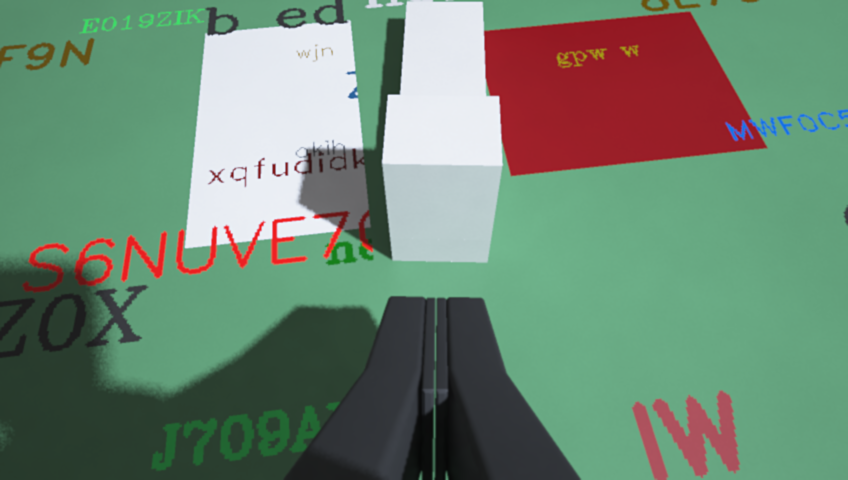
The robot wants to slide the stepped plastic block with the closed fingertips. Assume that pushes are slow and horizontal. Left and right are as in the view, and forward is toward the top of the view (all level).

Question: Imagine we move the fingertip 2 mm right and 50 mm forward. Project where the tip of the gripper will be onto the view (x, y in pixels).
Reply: (441, 168)

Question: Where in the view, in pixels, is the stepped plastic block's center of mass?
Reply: (442, 133)

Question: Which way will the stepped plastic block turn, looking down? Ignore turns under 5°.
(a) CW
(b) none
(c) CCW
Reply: b

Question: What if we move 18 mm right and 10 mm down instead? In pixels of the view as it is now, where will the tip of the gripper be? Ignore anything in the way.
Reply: (511, 358)

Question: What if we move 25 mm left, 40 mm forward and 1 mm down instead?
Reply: (337, 202)

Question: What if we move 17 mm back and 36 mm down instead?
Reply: (435, 455)

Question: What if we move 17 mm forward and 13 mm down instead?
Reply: (434, 301)

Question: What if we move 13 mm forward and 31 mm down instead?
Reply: (434, 342)

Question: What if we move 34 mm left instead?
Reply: (285, 342)
